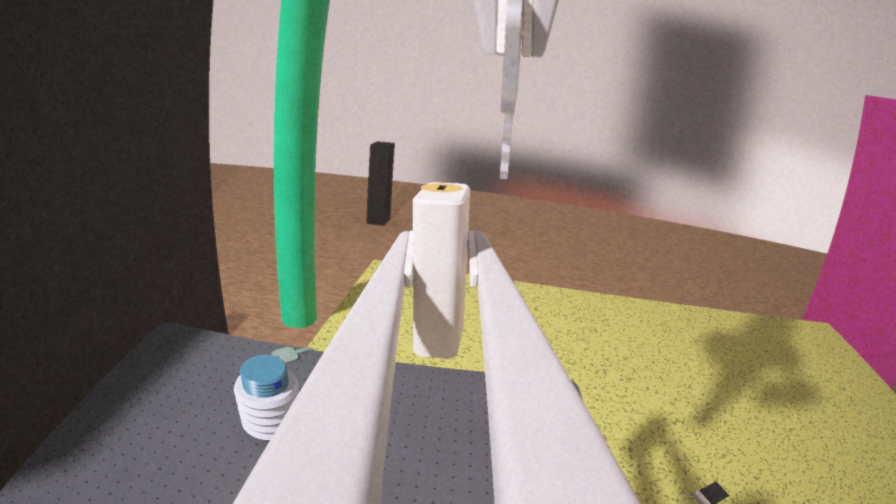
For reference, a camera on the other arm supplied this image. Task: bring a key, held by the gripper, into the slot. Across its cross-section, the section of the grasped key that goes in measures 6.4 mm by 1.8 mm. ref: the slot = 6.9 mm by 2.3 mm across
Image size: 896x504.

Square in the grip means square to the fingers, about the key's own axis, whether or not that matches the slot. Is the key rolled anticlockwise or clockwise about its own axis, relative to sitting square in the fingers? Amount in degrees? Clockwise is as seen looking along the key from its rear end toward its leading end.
Clockwise, 2°
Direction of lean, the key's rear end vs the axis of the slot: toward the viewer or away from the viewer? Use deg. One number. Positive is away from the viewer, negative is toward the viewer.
-17
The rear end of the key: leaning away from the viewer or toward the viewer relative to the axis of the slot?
Toward
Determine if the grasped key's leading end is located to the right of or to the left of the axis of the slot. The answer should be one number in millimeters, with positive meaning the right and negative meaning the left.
+16.8
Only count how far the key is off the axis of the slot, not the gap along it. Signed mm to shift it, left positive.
16.8 mm
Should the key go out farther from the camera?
Yes
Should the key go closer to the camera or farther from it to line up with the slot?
Farther
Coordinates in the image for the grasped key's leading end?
(503, 177)
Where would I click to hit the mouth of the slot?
(441, 187)
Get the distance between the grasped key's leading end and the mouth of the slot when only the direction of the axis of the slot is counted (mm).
7.3 mm
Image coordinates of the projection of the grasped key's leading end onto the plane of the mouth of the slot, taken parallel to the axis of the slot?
(501, 204)
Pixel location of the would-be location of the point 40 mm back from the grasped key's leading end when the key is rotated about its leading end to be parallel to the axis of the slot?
(510, 20)
